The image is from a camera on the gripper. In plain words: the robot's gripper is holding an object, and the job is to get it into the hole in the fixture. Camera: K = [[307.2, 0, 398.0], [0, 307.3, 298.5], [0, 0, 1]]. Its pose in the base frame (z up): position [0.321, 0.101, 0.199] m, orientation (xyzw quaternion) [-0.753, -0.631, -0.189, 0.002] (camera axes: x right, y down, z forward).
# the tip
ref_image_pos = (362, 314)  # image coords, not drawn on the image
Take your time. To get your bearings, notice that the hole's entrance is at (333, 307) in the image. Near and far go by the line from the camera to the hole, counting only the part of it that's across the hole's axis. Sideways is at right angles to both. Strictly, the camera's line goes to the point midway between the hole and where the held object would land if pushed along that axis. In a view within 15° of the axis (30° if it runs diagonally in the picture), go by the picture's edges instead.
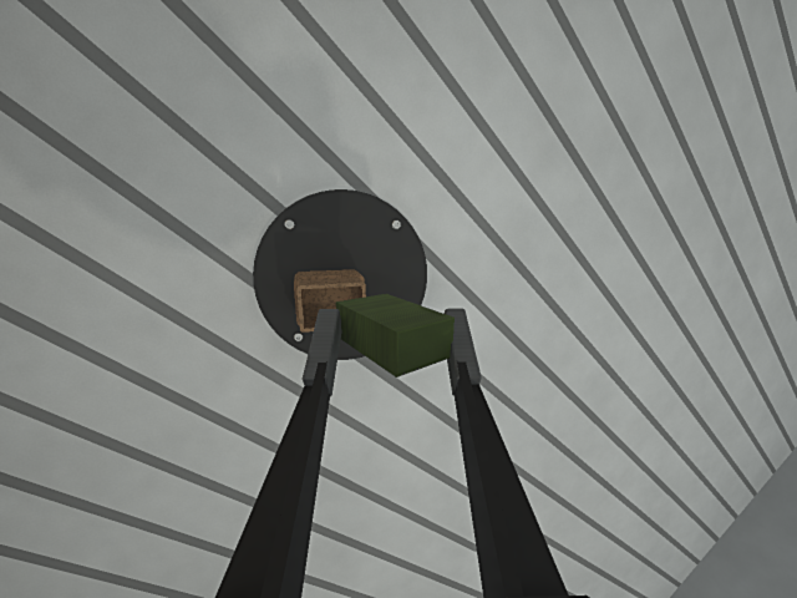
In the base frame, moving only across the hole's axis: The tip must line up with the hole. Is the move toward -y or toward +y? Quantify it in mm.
-y, 11 mm
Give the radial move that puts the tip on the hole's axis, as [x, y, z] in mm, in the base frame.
[1.1, -11.4, 0.0]
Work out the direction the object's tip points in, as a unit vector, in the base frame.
[-0.06, -0.34, -0.94]
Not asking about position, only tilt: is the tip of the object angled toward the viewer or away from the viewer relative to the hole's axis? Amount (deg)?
Toward, 8 deg
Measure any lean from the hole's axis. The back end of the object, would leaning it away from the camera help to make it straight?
No
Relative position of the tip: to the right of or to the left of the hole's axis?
Right
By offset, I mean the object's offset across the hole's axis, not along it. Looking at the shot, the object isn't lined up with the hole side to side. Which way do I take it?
Left
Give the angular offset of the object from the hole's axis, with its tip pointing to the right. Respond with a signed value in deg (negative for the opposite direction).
-18
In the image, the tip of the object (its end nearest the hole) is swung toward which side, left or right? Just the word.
left
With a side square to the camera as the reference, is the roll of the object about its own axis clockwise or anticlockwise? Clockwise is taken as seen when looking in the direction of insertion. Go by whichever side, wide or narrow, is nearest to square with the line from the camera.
Anticlockwise
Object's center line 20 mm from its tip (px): (386, 326)
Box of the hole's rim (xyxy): [300, 286, 362, 328]
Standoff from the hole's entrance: 26 mm
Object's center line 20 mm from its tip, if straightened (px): (370, 328)
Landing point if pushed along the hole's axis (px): (353, 300)
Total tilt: 20 deg
